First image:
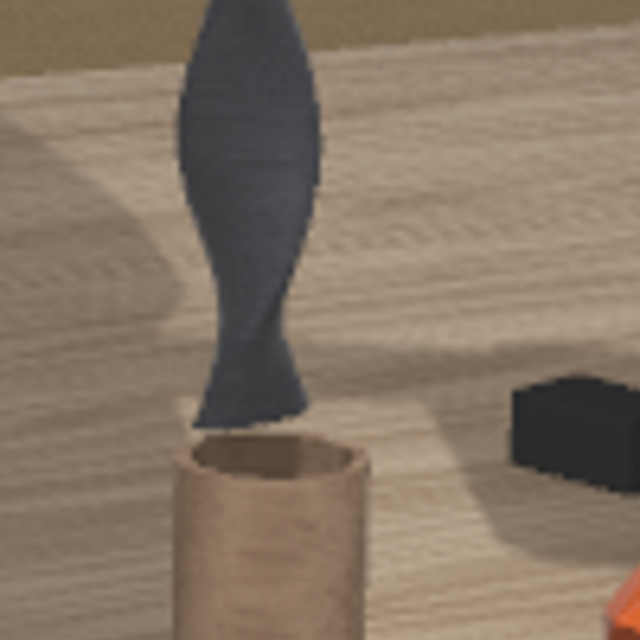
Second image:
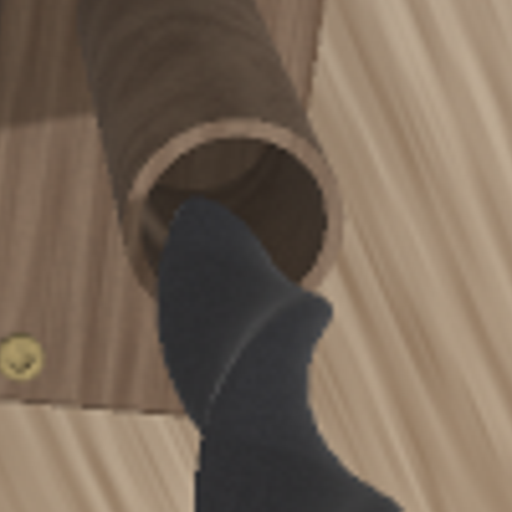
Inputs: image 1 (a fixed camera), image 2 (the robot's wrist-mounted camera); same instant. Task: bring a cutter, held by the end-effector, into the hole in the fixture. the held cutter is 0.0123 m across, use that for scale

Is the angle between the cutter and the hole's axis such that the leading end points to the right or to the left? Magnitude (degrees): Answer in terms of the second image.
1° right
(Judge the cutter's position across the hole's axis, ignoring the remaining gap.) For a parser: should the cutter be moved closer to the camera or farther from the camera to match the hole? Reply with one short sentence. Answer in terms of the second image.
It should be moved closer to the camera.
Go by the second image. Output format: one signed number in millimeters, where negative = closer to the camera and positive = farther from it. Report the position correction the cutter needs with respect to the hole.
-1.5
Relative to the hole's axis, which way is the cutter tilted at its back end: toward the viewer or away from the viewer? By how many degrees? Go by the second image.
2° away
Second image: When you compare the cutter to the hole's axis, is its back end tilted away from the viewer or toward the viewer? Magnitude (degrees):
2° away
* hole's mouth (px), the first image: (272, 456)
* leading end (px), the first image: (251, 417)
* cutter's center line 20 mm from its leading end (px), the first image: (249, 185)
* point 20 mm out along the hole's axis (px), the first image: (278, 226)
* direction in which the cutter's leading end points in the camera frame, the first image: [0.00, 0.98, 0.21]
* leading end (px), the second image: (229, 263)
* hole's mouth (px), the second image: (233, 225)
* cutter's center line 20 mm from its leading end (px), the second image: (259, 376)
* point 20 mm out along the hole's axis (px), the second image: (266, 324)
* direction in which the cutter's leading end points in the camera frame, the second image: [-0.01, -0.43, 0.90]
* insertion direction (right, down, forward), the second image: [-0.02, -0.40, 0.92]
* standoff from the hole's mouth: 3.3 mm
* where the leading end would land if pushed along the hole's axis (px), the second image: (224, 248)
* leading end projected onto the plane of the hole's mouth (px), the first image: (250, 454)
